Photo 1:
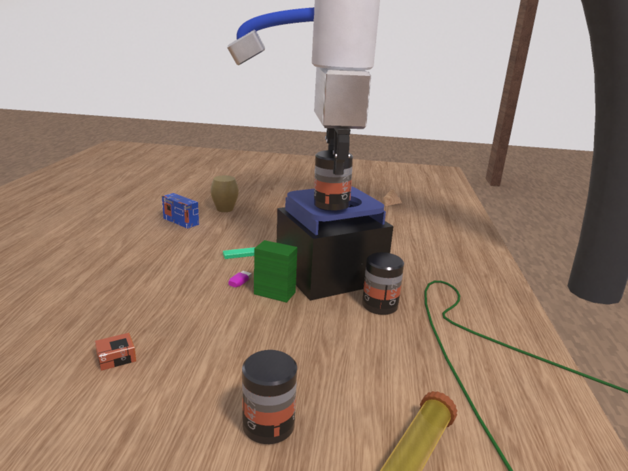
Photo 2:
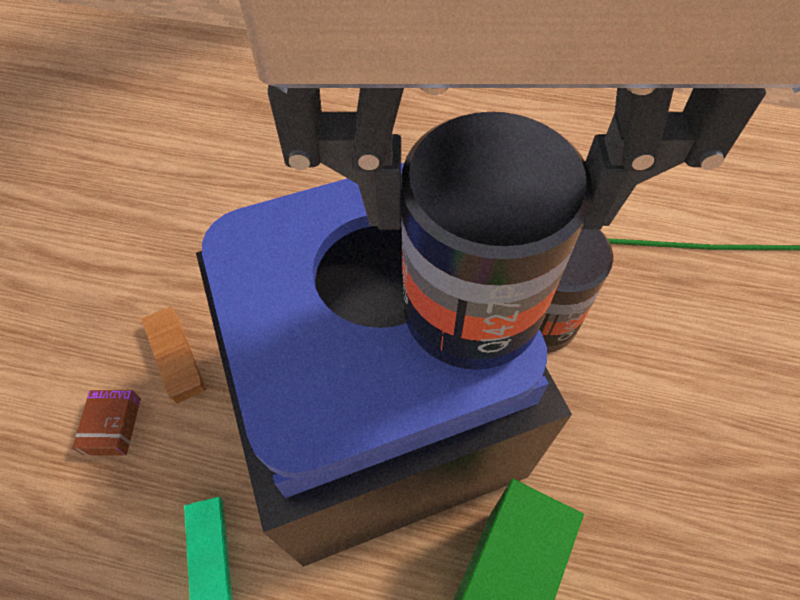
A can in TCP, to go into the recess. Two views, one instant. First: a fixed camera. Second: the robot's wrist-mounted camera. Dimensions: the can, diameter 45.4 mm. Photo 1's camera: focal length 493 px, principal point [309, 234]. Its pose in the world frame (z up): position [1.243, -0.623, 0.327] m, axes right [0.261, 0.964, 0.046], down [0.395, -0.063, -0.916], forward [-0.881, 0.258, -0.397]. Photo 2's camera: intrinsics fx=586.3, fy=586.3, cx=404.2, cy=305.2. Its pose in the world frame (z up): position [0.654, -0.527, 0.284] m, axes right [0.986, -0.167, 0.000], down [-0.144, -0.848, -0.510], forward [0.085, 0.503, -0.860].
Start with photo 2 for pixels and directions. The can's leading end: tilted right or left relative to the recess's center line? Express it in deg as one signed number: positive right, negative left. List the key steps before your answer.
Leading end at [471, 308]
50 mm back along its center line: [489, 215]
If it were straight, that would be at [490, 211]
The difference has a component of 1.4 px left
At about 3.88 px/mm, that's 1.4 / 3.88 = 0.4 mm
Its tail end leans asin(0.4 / 50) = 0° that way
So: 0
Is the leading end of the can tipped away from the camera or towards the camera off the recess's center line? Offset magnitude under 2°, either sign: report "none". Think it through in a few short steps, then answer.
Leading end at [471, 308]
50 mm back along its center line: [489, 215]
If it were straight, that would be at [490, 211]
The difference has a component of 3.8 px towards the camera
At about 3.01 px/mm, that's 3.8 / 3.01 = 1.3 mm
Its tail end leans asin(1.3 / 50) = 1° that way, so its leading end points away from the camera
So: none
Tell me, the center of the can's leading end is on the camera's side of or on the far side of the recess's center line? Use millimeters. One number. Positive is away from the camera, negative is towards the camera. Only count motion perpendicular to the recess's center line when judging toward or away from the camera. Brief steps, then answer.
Photo 2: leading end at [471, 308], recess at [381, 267]
Photo 1: leading end at [331, 205], recess at [343, 200]
Let g be the gap along the axis, d the offset away from photo 2's camera, and s the offset to the right in photo 2
s ≈ 31.9 mm
In photo 2 it looks -15.4 mm out along the axis: 0.57 g + 0.82 d - 0.11 s = -15.4
In photo 1 it looks -6.7 mm out along the axis: 0.94 g + 0.04 d - 0.33 s = -6.7
Solving: g = 4.8 mm, d = -17.9 mm
So: -17.9
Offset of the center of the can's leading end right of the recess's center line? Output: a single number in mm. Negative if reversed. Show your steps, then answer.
Leading end at [471, 308], recess at [381, 267]
Gap along the axis ≈ 4.7 mm
Pushed straight in, it lands at [470, 315]
Its miss has a component of 91.7 px right
Scale that way ≈ 2.87 px/mm
Offset = 91.7 / 2.87 = 32.0 mm
So: 32.0
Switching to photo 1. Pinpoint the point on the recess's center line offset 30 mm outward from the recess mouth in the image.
[345, 179]
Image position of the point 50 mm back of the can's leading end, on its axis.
[333, 166]
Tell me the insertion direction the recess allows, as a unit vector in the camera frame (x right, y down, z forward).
[-0.05, 0.92, 0.40]
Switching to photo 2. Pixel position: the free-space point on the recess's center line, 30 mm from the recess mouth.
[378, 213]
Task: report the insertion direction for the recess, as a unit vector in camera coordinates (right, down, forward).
[0.00, 0.51, 0.86]
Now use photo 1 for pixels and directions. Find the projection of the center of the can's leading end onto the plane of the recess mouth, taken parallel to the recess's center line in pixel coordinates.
[331, 208]
